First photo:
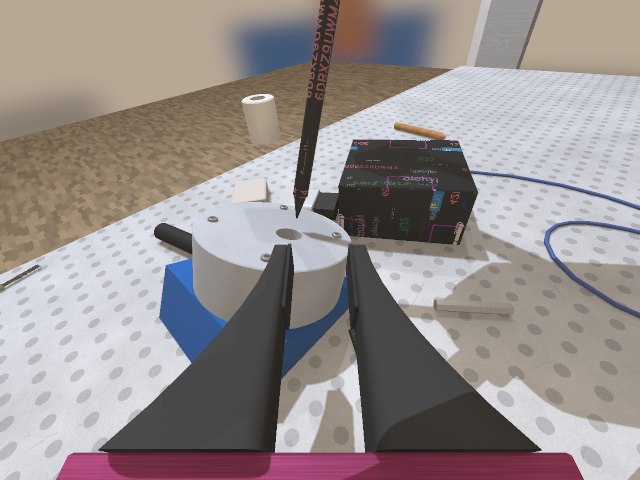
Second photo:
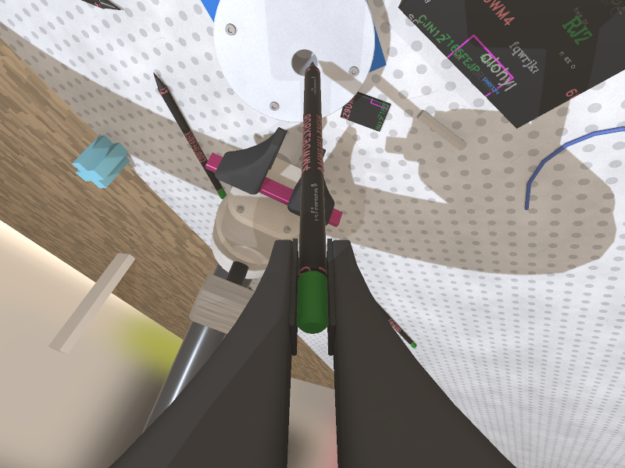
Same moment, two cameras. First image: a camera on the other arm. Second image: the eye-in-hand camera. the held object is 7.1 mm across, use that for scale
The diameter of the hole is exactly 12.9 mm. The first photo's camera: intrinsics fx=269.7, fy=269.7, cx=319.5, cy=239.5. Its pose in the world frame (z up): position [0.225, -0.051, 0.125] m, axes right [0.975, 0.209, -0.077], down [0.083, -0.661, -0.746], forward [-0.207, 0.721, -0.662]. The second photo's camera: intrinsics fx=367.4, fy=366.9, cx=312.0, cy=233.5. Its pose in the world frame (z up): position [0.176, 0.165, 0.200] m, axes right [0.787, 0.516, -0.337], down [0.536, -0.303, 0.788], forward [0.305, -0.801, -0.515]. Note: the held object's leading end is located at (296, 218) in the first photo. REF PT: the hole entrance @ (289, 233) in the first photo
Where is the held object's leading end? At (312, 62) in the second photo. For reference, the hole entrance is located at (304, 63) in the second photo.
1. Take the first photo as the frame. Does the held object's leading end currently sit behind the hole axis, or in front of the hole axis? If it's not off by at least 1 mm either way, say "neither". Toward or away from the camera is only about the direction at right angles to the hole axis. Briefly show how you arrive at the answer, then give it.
The first photo: leading end at (296, 218), hole at (289, 233)
The second photo: leading end at (312, 62), hole at (304, 63)
Let g be the gap along the axis, d the offset away from the first photo's camera, and s the offset to the right in the first photo
s ≈ 2.4 mm
In the first photo it looks 8.0 mm out along the axis: 0.91 g + 0.42 d = 8.0
In the second photo it looks -0.5 mm out along the axis: 0.38 g - 0.87 d + 0.3 s = -0.5
Solving: g = 6.8 mm, d = 4.4 mm
So: Behind
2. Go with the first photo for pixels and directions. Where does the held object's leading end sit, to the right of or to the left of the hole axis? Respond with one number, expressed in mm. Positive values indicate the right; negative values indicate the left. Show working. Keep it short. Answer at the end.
Leading end at (296, 218), hole at (289, 233)
Gap along the axis ≈ 6.8 mm
Pushed straight in, it lands at (294, 230)
Its miss has a component of 4.9 px to the right
Scale that way ≈ 2.02 px/mm
Offset = 4.9 / 2.02 = 2.4 mm
So: +2.4
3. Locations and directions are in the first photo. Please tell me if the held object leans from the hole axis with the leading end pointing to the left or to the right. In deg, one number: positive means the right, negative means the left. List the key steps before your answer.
Leading end at (296, 218)
50 mm back along its center line: (313, 107)
If it were straight, that would be at (313, 107)
The difference has a component of 0.0 px to the left
At about 2.42 px/mm, that's 0.0 / 2.42 = 0.0 mm
Its back end leans asin(0.0 / 50) = 0° that way
So: 0
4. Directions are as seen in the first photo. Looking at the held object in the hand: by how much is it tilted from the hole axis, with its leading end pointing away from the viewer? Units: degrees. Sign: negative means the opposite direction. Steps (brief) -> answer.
If it were straight, the held object would be seen about 68° from end-on
It's seen about 68° from end-on
Its back end leans 68 - 68 = 0°
So: 0
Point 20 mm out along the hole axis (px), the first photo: (295, 194)
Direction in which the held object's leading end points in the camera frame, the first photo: [-0.18, 0.89, 0.43]
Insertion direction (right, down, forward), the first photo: [-0.18, 0.89, 0.43]
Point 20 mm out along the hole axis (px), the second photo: (304, 81)
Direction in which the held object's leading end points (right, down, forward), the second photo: [0.00, -0.74, 0.68]
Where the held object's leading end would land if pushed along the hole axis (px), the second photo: (312, 56)
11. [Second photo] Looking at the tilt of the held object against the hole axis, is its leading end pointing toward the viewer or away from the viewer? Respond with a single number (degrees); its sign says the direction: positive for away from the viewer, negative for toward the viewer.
0
